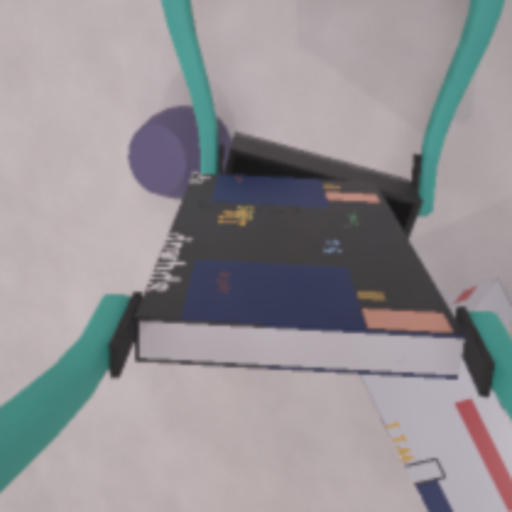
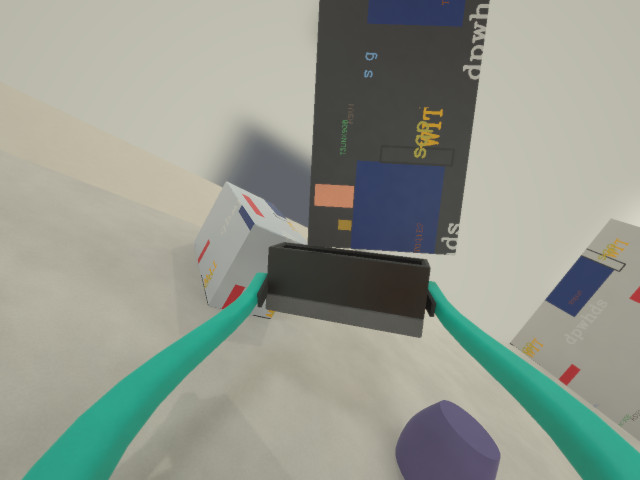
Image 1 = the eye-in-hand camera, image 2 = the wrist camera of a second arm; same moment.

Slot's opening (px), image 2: (347, 252)
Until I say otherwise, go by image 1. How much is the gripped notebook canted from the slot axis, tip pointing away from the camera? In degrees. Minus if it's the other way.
1
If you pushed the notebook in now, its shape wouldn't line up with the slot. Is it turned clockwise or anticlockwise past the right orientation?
It's turned anticlockwise past it.
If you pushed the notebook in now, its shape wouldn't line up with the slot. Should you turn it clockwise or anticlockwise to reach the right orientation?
Turn it clockwise.
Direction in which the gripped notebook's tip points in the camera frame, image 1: [0.03, -0.32, 0.95]
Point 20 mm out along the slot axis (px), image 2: (351, 206)
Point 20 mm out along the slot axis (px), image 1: (323, 216)
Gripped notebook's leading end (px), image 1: (282, 191)
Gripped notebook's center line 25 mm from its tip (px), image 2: (384, 188)
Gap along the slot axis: 3.4 mm
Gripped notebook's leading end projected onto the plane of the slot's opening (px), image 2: (378, 256)
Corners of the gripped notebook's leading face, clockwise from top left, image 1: (192, 172), (374, 182), (371, 209), (192, 200)
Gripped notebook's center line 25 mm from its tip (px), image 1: (284, 212)
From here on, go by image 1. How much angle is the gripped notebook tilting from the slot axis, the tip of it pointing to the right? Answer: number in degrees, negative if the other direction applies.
-1
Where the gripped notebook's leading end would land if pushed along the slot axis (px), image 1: (282, 188)
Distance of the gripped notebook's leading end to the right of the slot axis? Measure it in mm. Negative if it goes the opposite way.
-12.2
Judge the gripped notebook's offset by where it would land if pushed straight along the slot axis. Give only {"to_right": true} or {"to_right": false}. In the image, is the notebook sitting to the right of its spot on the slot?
{"to_right": false}
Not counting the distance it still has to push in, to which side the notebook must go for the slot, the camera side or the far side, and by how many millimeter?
To the far side, 4.6 mm.
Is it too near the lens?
Yes
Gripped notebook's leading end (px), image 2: (378, 248)
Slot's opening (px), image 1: (320, 197)
